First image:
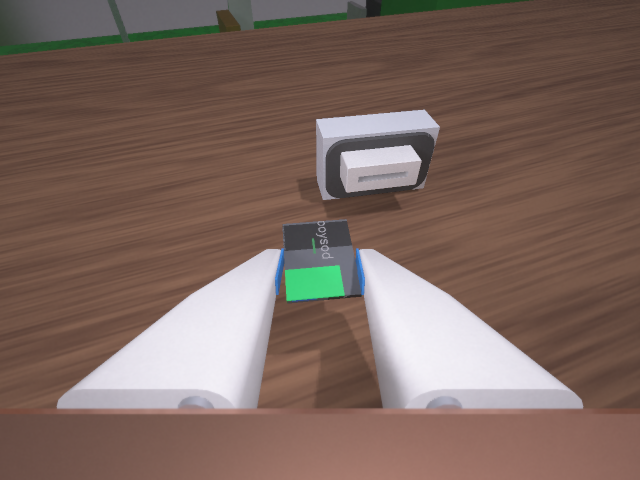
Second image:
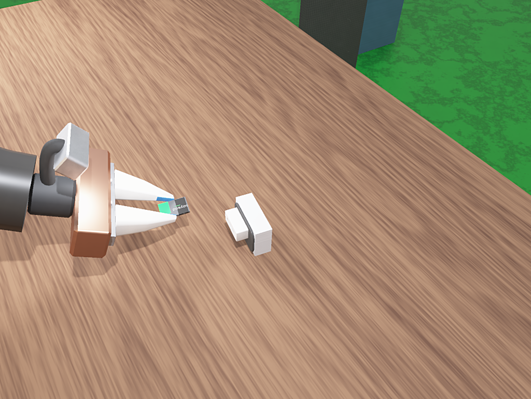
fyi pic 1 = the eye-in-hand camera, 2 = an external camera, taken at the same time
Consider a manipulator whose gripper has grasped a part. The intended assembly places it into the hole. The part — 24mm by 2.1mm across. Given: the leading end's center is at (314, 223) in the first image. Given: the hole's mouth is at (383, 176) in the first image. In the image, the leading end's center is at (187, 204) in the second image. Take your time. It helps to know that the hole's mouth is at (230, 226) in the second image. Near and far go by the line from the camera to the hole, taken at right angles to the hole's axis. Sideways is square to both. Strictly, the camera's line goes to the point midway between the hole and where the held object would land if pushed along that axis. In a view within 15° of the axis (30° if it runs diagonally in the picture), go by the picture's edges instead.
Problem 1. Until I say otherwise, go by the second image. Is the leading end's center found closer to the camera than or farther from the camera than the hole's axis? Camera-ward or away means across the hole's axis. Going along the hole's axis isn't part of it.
farther
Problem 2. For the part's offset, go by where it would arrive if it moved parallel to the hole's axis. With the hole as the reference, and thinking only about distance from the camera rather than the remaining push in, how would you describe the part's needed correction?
Closer to the camera
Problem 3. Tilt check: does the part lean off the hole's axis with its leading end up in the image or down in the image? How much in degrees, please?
up, 0.9 degrees
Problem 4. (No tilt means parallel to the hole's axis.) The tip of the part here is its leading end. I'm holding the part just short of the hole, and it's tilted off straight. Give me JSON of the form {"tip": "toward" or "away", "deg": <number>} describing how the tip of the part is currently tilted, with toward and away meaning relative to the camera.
{"tip": "toward", "deg": 7.0}
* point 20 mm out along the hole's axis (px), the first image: (397, 202)
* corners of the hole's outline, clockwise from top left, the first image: (358, 176), (408, 171), (407, 176), (358, 182)
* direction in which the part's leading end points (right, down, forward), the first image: [-0.11, -0.78, 0.62]
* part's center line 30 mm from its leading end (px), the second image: (161, 211)
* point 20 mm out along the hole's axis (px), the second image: (213, 231)
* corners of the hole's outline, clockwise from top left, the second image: (226, 217), (234, 233), (234, 235), (227, 219)
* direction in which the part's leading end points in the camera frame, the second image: [0.94, -0.28, 0.18]
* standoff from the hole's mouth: 37.3 mm
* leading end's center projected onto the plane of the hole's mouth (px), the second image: (218, 195)
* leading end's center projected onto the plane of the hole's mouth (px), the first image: (300, 167)
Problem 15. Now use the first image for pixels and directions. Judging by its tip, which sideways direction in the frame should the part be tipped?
Left
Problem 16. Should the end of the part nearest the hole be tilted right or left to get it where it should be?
left
